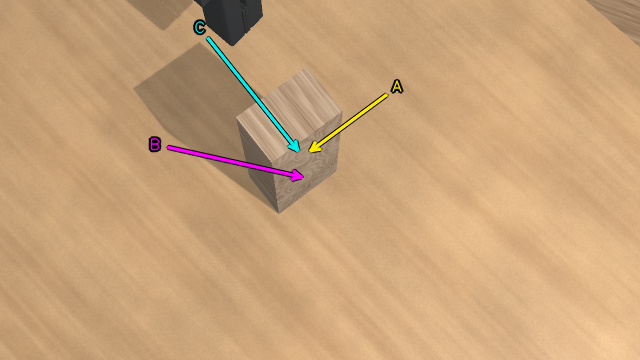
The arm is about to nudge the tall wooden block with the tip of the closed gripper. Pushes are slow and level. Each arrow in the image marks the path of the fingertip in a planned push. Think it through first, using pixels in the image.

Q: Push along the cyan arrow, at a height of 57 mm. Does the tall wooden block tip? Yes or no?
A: Center of mass: (291, 147)
Path: (208, 38) to (297, 149)
The push is 57 mm up, and the edge of the base is 11 mm past the center of mass.
Tipping takes table friction over about 0.2, and most tables have more.
Answer: Yes
